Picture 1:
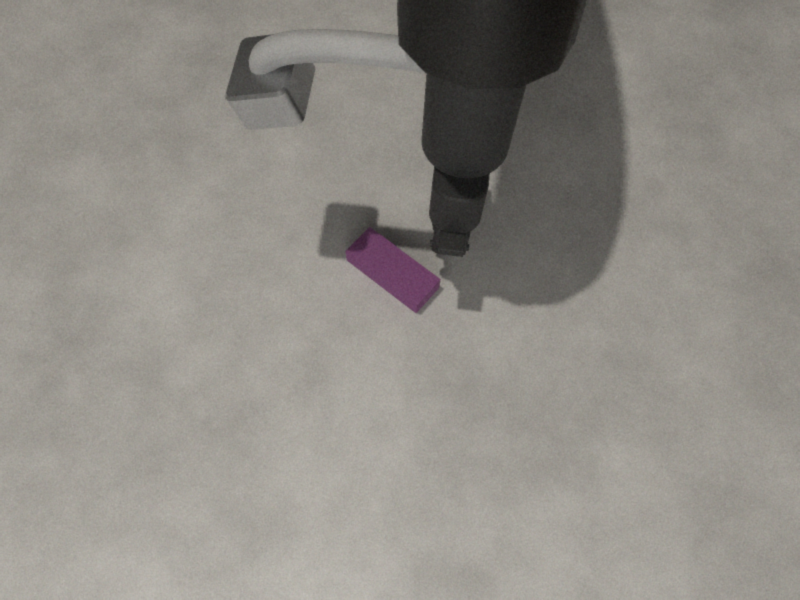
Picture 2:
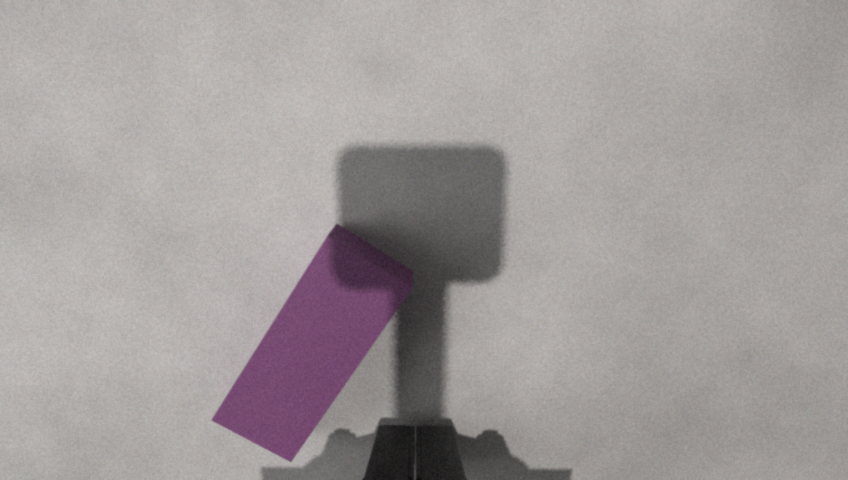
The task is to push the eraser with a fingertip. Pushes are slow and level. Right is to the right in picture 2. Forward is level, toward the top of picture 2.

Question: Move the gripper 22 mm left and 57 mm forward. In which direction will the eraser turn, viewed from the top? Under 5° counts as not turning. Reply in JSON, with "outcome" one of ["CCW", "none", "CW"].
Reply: {"outcome": "CCW"}
